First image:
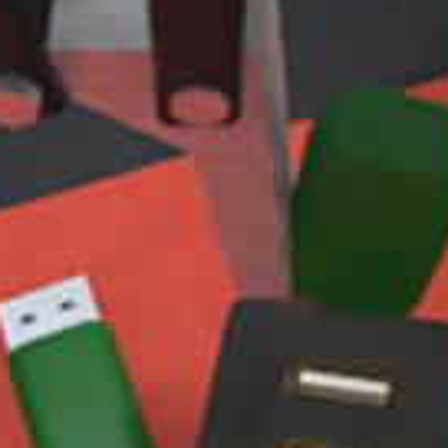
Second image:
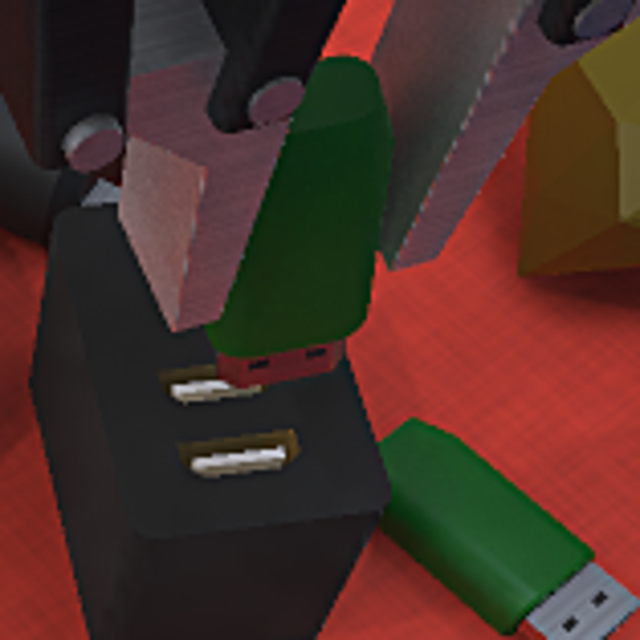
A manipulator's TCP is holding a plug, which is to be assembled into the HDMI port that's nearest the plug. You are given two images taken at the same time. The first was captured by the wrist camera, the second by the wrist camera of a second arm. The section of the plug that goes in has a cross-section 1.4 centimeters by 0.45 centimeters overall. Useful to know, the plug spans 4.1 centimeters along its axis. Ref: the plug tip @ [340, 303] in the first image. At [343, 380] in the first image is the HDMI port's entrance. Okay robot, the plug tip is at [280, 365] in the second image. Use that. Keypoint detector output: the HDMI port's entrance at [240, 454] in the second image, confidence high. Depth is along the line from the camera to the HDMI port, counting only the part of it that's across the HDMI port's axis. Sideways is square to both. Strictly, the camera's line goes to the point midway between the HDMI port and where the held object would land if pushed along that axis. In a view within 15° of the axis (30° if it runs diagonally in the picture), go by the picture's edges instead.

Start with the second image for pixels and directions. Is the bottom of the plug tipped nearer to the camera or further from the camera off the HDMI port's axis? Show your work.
If it were straight, the plug would be seen about 40° from end-on
It's seen about 36° from end-on
Its back end leans 40 - 36 = 4° nearer to the camera, so its bottom points further from the camera
Answer: Further
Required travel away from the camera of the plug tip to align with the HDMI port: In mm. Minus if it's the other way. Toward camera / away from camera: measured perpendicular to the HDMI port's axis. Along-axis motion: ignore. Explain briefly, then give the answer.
The second image: bottom at [280, 365], HDMI port at [240, 454]
The first image: bottom at [340, 303], HDMI port at [343, 380]
Let g be the gap along the axis, d the offset away from the second image's camera, and s the offset to the right in the second image
s ≈ 0.8 mm
In the second image it looks 10.5 mm out along the axis: 0.6 g + 0.8 d = 10.5
In the first image it looks 9.0 mm out along the axis: 0.39 g - 0.65 d + 0.65 s = 9.0
Solving: g = 19.4 mm, d = -1.4 mm
Answer: 1.4
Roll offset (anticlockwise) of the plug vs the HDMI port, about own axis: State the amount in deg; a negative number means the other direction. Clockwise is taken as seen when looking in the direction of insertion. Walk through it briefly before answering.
Across its bottom, its midline runs from [217, 378] to [344, 353]
Matched to the HDMI port, that would run from [218, 380] to [343, 351]
So it's rolled about 2° clockwise
Answer: -2
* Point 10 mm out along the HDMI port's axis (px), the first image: [341, 349]
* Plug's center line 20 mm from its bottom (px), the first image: [367, 228]
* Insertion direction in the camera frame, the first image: [0.01, 0.45, 0.89]
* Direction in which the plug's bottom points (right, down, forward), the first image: [-0.16, 0.41, 0.90]
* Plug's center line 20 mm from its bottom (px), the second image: [290, 247]
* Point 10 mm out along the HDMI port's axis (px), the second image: [258, 405]
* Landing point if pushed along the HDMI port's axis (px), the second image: [243, 465]
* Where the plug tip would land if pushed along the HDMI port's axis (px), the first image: [346, 369]
